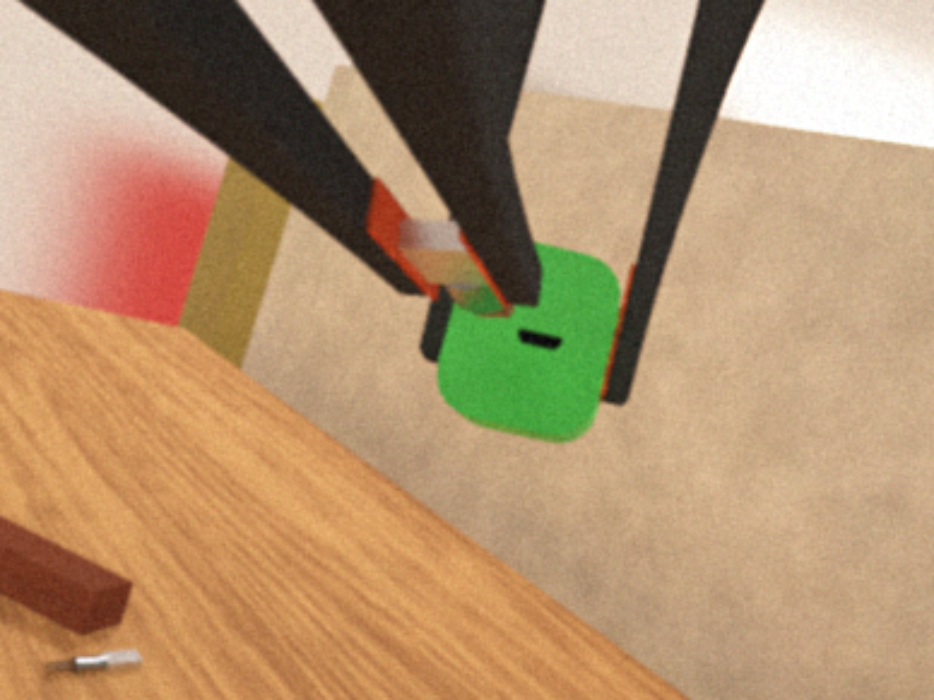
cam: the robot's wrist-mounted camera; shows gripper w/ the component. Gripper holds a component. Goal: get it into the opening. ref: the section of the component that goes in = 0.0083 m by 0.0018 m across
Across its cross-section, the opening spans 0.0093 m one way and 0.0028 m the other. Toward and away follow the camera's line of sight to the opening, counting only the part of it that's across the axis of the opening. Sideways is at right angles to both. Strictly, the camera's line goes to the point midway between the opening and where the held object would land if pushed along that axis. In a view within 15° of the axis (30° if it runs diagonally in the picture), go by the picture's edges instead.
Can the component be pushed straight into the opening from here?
No. Tilt the component's back end 3° right and 3° toward the camera, pivoting on its leading end. Twist it 10° clockwise, as seen from its back end. Shift the component 6 mm right and 5 mm toward the camera. Then push it straight in.

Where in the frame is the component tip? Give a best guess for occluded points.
[494, 313]

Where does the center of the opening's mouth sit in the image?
[539, 339]

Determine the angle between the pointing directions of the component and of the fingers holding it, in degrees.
0°

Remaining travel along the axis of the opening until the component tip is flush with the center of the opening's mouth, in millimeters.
Hard to tell from nearly end-on: about 4 to 22 mm. A look from the side would settle it.

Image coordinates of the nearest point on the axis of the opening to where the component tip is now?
[534, 325]

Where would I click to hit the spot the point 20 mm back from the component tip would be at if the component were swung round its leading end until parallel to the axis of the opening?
[477, 281]

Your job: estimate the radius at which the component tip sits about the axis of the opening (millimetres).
8 mm
